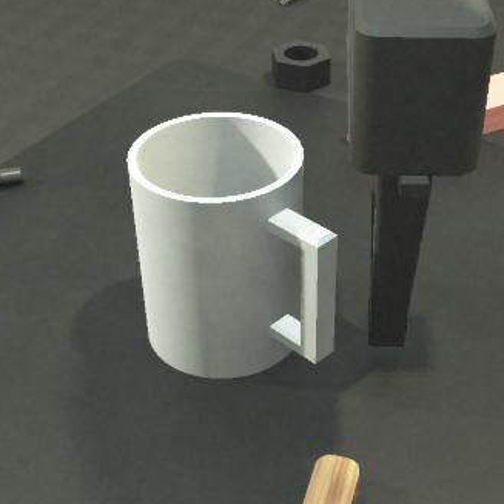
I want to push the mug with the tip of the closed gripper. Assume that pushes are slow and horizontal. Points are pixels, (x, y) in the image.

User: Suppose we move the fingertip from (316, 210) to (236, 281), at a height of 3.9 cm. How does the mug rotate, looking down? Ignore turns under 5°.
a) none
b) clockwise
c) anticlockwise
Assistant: b
